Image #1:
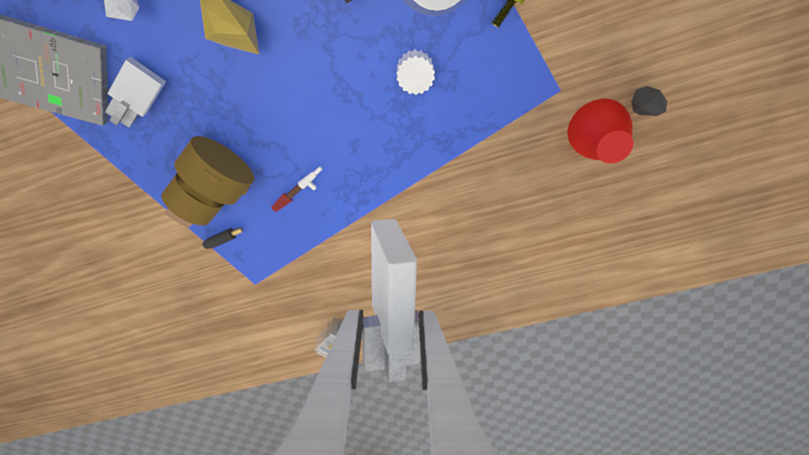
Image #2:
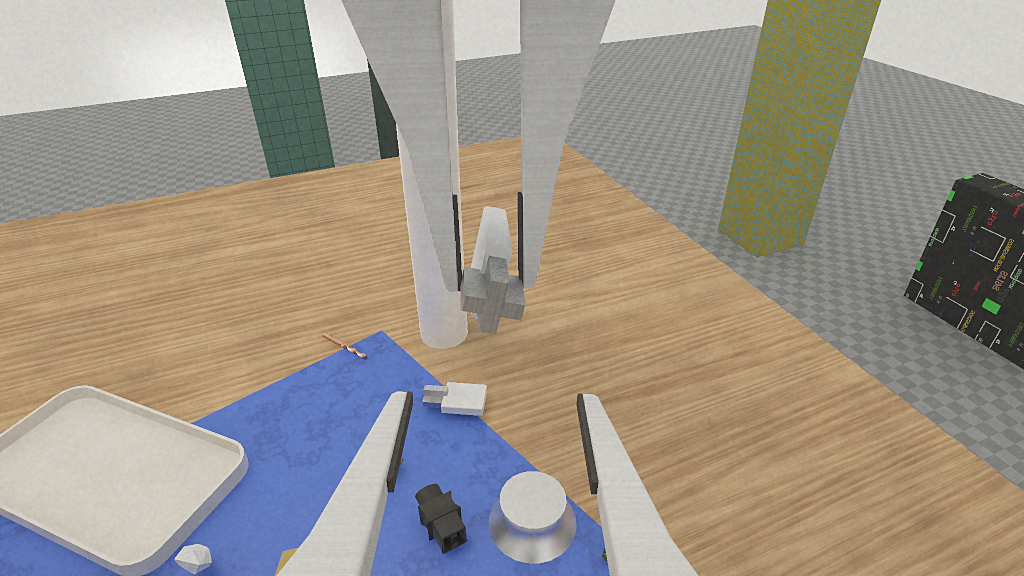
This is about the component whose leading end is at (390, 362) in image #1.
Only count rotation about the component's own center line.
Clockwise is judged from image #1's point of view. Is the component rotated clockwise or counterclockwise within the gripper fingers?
Counterclockwise
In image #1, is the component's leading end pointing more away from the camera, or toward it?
Away
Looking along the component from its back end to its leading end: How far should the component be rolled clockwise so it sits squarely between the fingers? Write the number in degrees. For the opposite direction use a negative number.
+14
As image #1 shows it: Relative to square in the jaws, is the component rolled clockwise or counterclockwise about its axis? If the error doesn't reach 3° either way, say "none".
Counterclockwise
